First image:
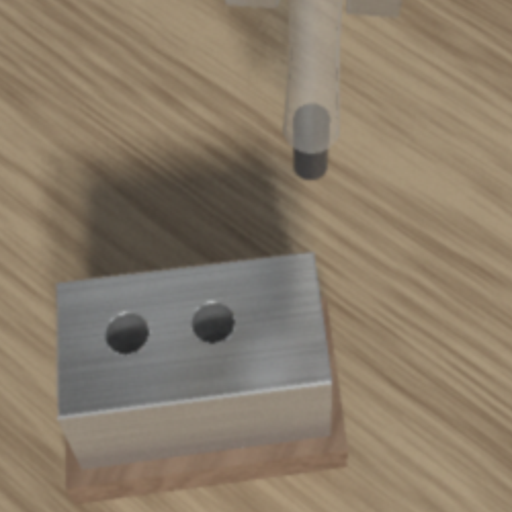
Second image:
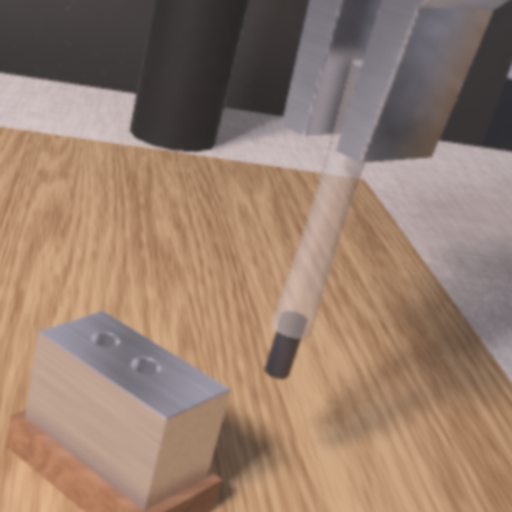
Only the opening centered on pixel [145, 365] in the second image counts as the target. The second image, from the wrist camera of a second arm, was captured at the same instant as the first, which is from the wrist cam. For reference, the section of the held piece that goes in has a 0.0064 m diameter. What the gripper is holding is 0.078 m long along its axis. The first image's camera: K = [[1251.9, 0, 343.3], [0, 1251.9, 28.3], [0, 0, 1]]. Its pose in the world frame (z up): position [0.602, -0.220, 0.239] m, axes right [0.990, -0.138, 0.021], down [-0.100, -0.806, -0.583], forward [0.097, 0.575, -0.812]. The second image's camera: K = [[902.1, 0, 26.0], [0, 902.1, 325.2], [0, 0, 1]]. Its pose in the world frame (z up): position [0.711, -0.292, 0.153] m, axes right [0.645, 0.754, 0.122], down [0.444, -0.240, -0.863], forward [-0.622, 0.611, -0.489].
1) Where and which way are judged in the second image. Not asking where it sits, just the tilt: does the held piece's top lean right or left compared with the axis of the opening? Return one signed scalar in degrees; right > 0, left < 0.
+1
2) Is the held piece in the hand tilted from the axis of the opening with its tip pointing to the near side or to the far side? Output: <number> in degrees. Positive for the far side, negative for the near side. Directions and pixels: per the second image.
+1
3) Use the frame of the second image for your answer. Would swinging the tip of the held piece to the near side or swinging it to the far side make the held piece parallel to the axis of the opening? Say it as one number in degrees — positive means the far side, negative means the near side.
-1
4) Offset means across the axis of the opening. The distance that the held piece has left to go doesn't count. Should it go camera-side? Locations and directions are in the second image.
Yes.
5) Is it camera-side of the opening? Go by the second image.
No.
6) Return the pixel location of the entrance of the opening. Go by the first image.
(213, 322)
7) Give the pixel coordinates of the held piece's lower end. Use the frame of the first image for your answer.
(310, 166)
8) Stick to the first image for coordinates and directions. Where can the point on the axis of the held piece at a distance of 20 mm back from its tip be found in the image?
(312, 107)
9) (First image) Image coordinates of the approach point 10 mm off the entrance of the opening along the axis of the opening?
(209, 298)
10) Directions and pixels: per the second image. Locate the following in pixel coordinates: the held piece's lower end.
(276, 372)
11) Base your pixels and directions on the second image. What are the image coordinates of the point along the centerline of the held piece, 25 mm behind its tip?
(304, 286)
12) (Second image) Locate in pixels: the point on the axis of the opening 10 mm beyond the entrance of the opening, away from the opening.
(153, 330)
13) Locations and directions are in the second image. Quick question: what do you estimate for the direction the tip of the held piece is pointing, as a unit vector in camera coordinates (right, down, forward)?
[-0.13, 0.86, 0.50]
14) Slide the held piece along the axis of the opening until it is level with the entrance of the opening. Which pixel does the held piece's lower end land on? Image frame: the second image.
(276, 373)
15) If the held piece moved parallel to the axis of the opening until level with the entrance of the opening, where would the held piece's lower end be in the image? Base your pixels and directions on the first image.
(310, 166)
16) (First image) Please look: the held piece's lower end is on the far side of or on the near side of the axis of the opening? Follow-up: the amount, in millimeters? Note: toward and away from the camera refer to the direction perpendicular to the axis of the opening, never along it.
28.4 mm to the far side
